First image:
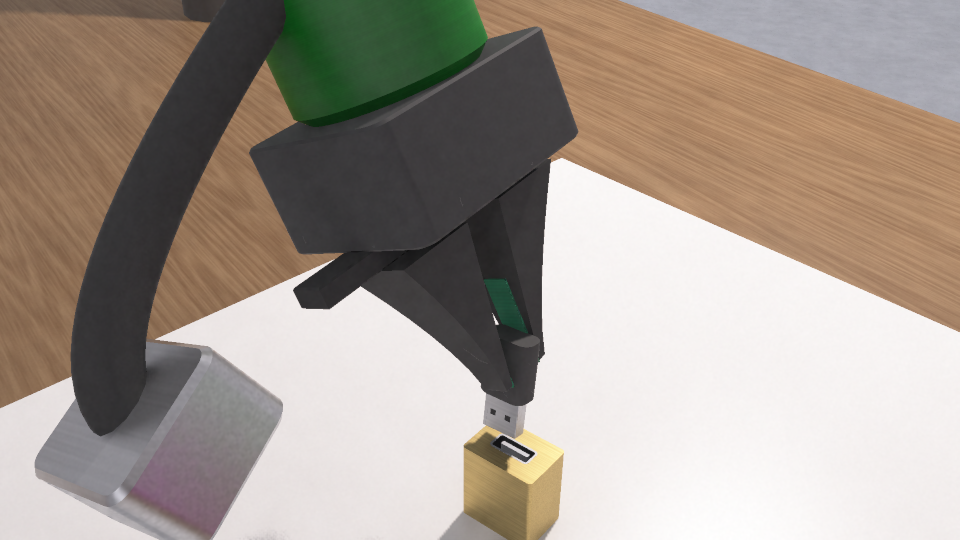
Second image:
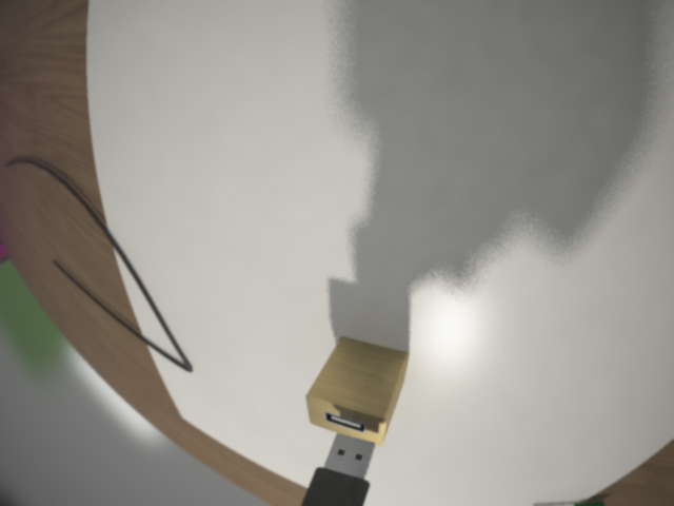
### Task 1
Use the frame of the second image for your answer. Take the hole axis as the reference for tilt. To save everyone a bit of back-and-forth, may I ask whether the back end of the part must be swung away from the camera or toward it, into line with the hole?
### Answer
Toward

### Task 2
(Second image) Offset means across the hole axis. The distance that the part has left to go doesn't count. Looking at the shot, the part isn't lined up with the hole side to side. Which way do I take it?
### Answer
Left

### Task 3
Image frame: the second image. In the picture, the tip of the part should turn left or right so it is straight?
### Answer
right

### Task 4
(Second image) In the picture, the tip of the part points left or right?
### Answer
left
